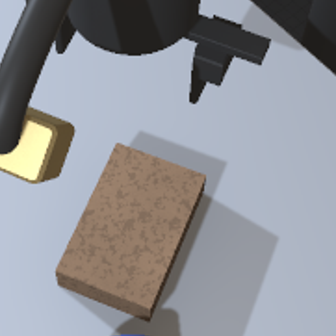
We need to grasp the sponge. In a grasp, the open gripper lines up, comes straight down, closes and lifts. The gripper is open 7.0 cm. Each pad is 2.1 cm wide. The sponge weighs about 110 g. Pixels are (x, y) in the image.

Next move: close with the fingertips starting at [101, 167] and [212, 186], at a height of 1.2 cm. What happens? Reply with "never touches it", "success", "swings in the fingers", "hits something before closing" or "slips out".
success
